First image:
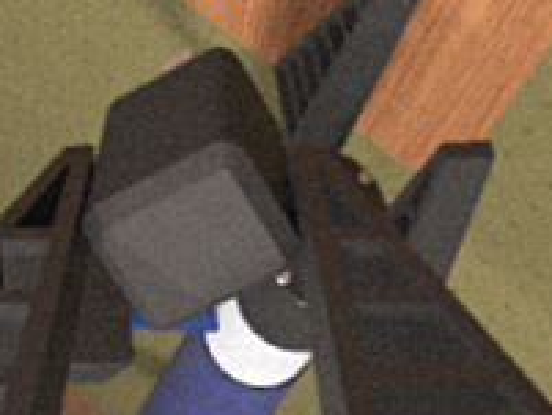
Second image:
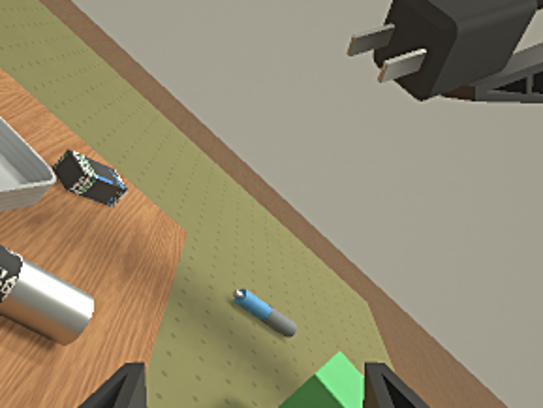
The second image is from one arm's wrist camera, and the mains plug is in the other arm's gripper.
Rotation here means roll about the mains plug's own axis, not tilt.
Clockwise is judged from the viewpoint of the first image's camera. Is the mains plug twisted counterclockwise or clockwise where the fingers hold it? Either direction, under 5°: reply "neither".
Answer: counterclockwise
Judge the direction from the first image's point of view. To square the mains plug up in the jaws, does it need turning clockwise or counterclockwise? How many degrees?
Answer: 30° clockwise
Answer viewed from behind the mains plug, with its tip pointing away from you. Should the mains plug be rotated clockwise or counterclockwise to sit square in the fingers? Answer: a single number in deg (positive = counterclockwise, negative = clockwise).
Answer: -30
